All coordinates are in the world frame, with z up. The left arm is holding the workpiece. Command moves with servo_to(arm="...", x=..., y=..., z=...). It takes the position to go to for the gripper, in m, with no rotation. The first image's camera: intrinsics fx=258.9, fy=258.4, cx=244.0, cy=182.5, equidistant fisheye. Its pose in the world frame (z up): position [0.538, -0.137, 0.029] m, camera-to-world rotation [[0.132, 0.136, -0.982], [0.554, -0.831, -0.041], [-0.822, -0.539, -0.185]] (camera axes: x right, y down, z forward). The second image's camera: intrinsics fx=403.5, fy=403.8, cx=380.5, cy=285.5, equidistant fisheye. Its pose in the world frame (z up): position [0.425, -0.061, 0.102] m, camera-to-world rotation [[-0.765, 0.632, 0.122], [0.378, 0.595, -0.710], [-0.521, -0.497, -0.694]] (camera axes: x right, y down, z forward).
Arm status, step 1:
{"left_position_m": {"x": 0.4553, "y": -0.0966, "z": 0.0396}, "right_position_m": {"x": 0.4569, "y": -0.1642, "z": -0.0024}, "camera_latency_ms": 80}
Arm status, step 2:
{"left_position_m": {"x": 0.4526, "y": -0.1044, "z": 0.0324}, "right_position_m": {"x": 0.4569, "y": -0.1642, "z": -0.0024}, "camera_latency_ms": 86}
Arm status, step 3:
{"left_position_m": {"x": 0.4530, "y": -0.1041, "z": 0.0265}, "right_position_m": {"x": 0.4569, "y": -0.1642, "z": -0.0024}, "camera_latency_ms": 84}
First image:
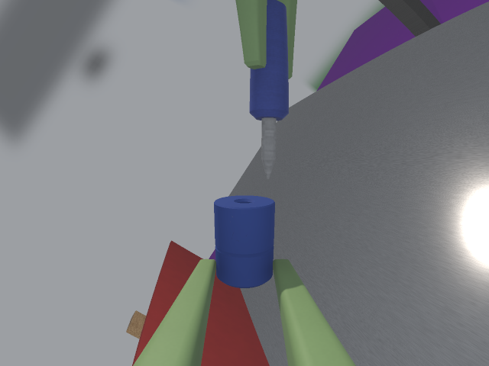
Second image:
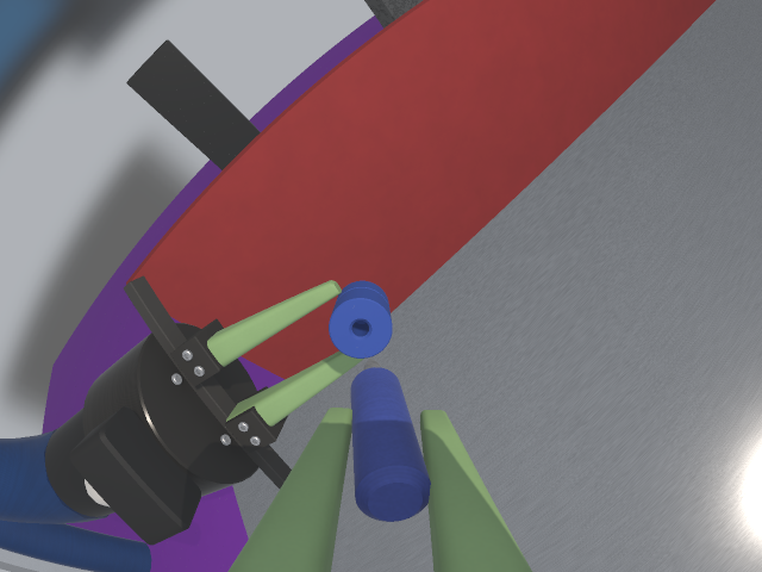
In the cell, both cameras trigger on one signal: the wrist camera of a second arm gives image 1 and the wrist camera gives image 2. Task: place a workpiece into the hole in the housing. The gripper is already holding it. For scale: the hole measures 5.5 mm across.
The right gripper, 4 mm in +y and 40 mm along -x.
servo_to(arm="right", x=0.4169, y=-0.1602, z=-0.0024)
